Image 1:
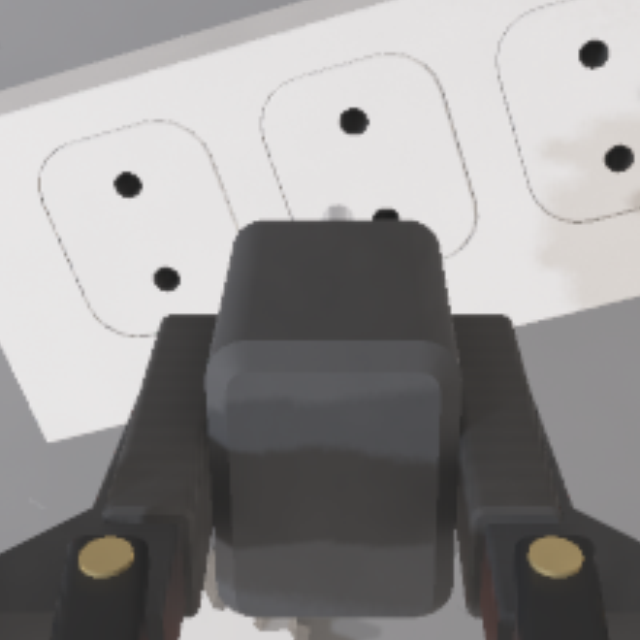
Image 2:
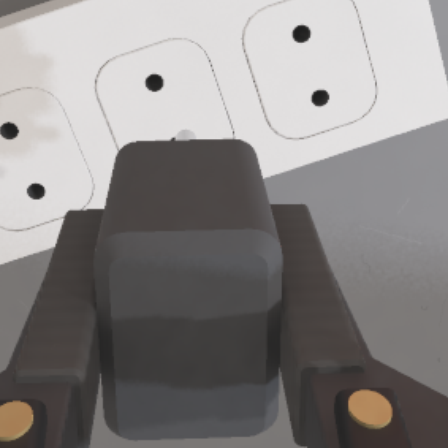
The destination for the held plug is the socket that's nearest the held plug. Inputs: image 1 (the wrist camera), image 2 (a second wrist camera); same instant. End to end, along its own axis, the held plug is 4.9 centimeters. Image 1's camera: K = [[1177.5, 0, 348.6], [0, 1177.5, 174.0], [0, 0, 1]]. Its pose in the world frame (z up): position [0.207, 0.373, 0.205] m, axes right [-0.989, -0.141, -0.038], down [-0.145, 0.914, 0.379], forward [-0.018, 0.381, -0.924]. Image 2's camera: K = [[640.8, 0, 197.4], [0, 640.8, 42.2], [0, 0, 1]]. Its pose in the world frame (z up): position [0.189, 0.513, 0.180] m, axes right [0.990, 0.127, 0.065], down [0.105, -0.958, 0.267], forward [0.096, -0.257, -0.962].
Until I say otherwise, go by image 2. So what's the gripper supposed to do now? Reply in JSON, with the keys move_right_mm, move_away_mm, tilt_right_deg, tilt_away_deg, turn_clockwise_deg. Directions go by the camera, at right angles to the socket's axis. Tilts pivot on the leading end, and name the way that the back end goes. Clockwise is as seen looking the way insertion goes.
{"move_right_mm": -3.7, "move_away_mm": 0.4, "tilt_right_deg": 2, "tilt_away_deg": 0, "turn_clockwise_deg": -17}
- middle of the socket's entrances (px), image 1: [370, 172]
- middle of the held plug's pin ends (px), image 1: [338, 279]
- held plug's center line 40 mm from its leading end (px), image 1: [334, 446]
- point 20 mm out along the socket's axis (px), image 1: [367, 220]
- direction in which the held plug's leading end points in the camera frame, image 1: [0.00, -0.37, 0.93]
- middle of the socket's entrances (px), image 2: [166, 114]
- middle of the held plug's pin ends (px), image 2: [186, 179]
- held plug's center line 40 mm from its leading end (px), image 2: [189, 306]
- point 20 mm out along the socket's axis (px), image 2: [167, 145]
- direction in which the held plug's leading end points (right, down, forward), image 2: [-0.03, -0.27, 0.96]
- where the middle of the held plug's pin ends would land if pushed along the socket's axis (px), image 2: [179, 111]
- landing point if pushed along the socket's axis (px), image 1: [348, 174]
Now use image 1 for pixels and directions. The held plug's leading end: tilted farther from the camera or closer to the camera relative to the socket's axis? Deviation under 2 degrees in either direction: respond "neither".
neither
